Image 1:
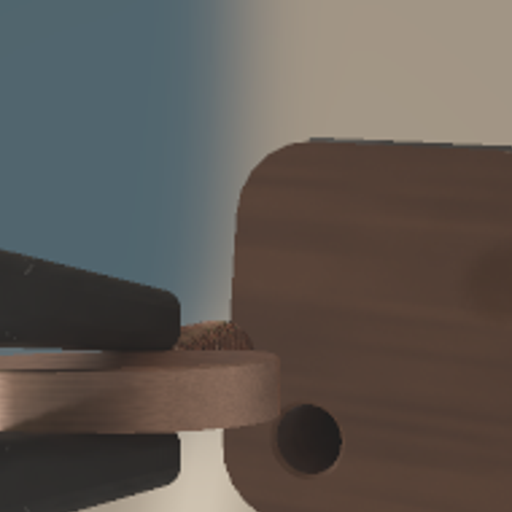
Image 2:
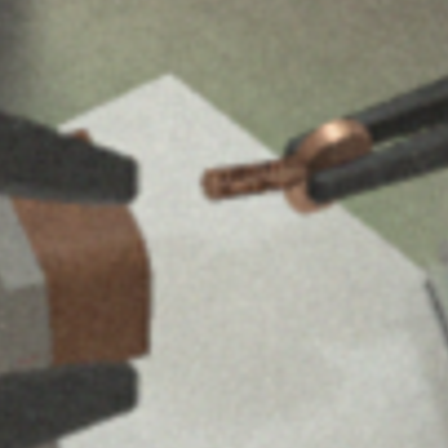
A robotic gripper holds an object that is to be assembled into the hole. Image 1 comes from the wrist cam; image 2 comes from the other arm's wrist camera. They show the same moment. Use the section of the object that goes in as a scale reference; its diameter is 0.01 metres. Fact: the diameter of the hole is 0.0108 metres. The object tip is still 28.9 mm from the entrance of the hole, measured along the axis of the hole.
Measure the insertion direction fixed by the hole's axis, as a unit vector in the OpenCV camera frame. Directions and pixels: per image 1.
[0.48, -0.12, 0.87]

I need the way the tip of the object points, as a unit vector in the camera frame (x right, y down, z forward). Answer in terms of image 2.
[-0.89, 0.16, -0.42]

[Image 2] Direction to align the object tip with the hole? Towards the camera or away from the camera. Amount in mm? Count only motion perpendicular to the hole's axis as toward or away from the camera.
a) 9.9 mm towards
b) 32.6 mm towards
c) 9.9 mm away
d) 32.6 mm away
a

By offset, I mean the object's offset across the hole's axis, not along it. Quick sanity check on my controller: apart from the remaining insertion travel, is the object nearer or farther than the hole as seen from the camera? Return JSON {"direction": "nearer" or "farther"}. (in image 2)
{"direction": "farther"}

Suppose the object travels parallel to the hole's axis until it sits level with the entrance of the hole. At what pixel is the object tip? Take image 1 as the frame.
(307, 336)

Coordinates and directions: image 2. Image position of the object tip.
(208, 185)

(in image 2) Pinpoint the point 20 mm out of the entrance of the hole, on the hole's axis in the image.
(201, 233)

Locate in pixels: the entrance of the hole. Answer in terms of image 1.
(306, 440)

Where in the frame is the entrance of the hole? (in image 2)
(133, 252)

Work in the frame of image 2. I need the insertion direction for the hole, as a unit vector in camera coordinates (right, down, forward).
[-0.93, 0.27, -0.25]

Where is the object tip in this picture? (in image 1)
(220, 356)

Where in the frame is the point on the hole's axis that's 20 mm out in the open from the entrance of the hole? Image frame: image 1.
(249, 463)

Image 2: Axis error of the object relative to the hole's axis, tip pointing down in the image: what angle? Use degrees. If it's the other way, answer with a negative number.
-5.6

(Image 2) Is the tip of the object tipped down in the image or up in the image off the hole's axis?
up

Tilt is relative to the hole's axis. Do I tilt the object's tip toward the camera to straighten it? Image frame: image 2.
No.

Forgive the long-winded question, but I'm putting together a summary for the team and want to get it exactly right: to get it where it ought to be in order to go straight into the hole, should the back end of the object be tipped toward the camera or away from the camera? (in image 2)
Toward

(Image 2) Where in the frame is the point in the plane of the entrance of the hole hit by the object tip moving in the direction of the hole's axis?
(113, 211)

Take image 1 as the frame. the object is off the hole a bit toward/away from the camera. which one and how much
toward, 5.3 mm
